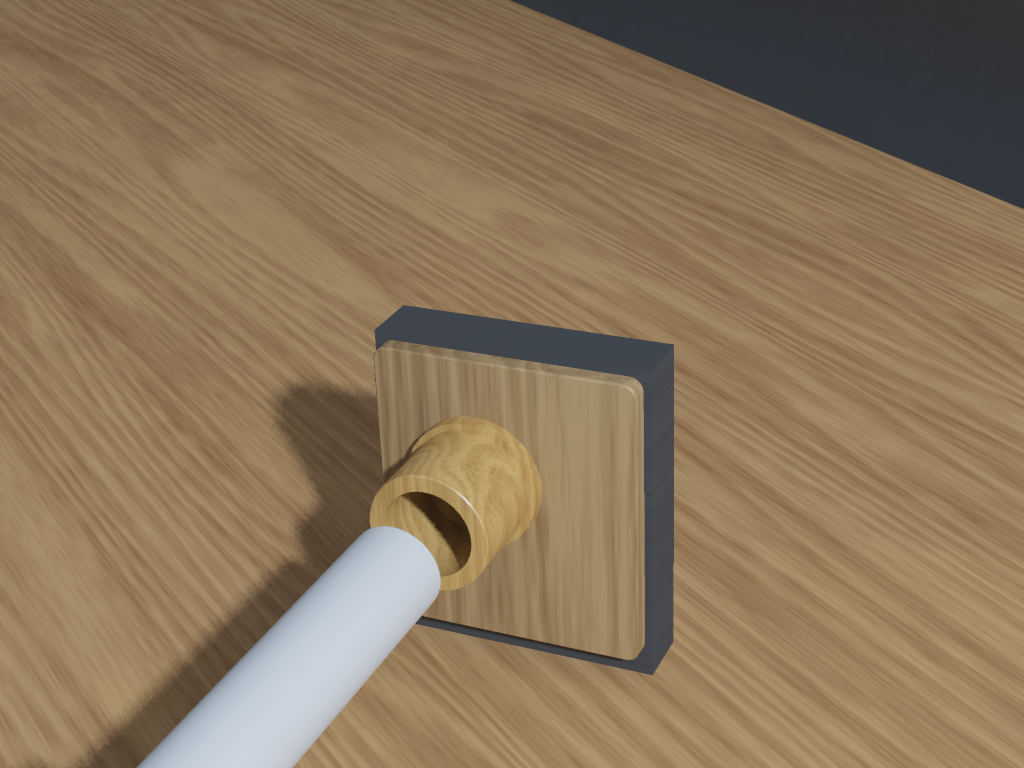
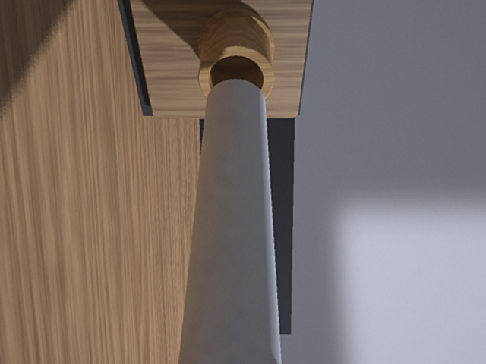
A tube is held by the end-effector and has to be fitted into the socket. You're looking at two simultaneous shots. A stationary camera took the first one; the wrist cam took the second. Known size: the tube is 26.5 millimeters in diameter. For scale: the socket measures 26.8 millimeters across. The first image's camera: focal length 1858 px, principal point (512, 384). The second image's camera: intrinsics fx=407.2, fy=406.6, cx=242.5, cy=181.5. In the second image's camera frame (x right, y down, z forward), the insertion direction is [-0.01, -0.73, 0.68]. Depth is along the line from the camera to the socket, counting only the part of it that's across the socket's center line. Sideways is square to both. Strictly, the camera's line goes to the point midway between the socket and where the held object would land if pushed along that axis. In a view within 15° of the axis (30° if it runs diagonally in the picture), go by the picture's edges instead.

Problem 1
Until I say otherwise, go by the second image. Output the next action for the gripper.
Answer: It's lined up and straight, so slide it straight in.
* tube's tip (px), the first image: (395, 569)
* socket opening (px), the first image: (427, 534)
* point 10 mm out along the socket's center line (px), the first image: (411, 552)
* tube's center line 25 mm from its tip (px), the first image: (351, 618)
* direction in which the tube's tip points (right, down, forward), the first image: [0.41, -0.42, 0.81]
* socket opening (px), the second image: (236, 80)
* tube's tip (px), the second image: (235, 104)
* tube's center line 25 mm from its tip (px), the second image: (235, 141)
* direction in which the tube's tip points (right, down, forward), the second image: [0.00, -0.72, 0.69]
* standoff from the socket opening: 19.4 mm
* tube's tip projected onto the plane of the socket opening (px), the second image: (235, 80)
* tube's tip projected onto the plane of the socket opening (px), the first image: (427, 534)

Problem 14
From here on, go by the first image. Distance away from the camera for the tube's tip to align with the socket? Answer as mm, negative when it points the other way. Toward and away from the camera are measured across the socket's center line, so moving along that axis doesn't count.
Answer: 0.0
